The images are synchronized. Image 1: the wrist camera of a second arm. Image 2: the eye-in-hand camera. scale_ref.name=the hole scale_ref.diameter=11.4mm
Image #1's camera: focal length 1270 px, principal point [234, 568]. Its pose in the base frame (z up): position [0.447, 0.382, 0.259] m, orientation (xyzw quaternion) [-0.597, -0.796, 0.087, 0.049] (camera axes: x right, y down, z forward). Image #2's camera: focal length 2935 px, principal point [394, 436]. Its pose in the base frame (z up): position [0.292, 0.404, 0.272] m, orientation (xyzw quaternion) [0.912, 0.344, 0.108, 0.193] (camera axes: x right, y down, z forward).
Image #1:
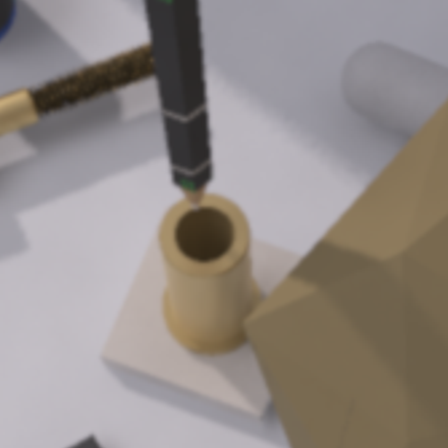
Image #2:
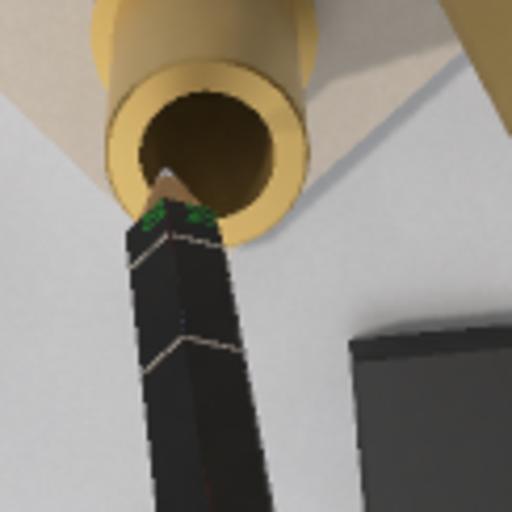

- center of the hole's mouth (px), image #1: [204, 234]
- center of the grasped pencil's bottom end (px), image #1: [196, 207]
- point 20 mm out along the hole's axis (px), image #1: [198, 180]
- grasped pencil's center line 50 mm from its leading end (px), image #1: [178, 63]
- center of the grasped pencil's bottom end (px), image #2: [165, 173]
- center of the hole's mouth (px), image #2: [207, 156]
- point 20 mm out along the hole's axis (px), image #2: [208, 244]
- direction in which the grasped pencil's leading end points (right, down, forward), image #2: [-0.12, -0.45, 0.89]
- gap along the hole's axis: 4 mm
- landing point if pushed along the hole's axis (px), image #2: [165, 155]
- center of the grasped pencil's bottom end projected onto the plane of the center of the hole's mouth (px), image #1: [197, 218]
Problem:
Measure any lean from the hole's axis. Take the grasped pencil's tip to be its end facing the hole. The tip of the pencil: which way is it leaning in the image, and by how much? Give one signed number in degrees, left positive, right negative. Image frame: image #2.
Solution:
3°
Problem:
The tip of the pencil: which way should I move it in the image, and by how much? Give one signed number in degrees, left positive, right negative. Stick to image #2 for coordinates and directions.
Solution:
-3°
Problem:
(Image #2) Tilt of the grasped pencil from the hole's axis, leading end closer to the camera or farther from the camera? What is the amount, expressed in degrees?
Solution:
closer, 1°
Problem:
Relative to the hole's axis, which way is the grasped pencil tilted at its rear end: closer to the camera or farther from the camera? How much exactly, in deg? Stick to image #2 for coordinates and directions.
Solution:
farther, 1°
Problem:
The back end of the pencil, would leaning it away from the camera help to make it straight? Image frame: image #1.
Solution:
Yes
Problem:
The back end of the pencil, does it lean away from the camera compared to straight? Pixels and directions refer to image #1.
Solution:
No
